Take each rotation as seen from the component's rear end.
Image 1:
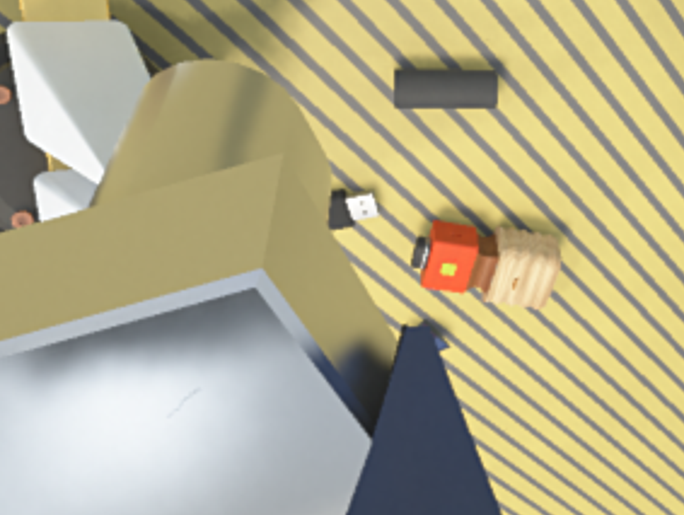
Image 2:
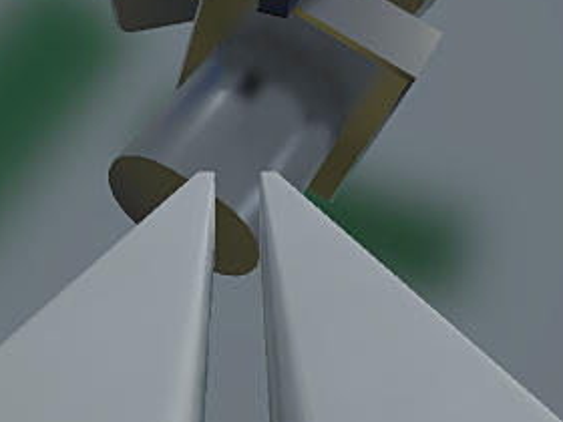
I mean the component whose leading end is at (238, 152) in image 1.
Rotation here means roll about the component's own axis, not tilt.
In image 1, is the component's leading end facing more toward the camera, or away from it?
away

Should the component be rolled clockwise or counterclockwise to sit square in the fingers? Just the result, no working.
clockwise

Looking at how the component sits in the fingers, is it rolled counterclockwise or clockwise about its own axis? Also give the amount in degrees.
counterclockwise, 14°

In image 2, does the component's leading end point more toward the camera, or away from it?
toward
